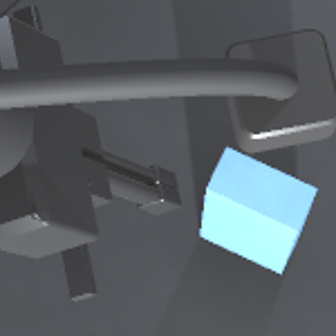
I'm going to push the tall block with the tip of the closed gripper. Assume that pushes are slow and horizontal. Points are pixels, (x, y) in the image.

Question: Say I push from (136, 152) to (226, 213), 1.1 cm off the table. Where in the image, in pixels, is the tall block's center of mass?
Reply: (255, 213)

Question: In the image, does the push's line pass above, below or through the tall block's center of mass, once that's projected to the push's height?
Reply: Through it

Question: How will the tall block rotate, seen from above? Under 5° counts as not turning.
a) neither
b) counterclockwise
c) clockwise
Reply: a
